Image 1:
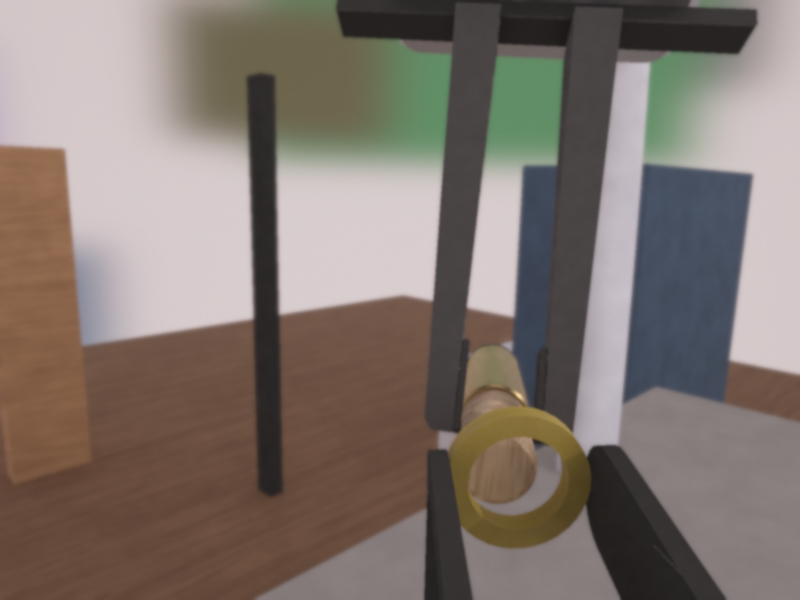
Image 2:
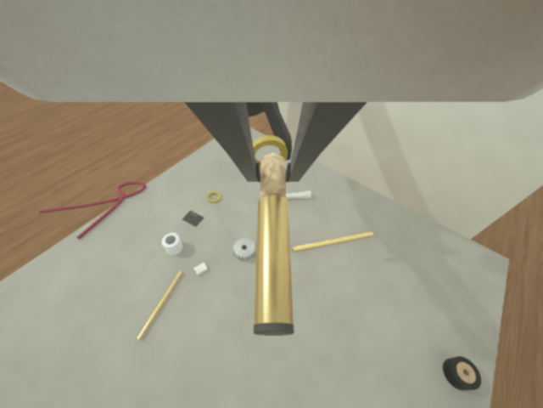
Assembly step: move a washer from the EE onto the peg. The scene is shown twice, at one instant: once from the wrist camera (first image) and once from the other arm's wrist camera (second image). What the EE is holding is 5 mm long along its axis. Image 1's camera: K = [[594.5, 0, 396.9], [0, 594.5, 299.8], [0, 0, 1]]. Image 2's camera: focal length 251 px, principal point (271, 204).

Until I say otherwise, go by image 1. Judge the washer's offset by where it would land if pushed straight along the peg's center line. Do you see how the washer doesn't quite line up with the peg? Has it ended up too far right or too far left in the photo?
It's ended up too far right.
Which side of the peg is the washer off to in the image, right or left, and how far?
Right, 3.3 mm
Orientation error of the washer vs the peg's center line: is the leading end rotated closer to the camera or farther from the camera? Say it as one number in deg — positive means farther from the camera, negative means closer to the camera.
-9
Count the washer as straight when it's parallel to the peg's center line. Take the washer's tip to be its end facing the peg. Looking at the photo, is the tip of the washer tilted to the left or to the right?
To the left.
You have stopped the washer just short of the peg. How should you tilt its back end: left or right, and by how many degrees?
Left, 8°
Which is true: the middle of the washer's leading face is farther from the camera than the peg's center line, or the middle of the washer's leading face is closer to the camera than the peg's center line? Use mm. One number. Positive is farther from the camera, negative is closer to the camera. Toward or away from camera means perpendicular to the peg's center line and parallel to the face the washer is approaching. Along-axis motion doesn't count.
-0.2
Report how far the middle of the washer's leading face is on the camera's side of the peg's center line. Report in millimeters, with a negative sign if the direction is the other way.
0.2
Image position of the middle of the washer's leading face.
(513, 471)
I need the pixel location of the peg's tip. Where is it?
(496, 467)
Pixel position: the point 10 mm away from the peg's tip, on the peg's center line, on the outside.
(496, 486)
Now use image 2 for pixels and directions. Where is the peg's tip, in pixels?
(272, 160)
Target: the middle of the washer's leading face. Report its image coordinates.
(268, 156)
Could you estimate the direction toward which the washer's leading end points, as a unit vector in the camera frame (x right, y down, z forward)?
[0.17, 0.77, -0.62]
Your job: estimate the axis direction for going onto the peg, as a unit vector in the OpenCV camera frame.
[0.00, 0.85, -0.53]
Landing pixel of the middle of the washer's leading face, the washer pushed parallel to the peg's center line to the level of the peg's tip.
(268, 159)
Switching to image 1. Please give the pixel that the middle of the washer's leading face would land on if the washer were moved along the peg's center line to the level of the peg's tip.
(512, 465)
